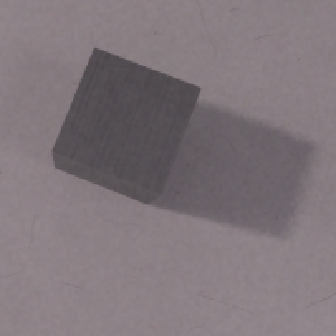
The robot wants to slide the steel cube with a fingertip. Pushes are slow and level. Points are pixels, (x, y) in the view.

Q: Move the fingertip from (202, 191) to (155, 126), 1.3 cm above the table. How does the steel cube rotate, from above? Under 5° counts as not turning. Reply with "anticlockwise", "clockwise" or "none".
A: anticlockwise
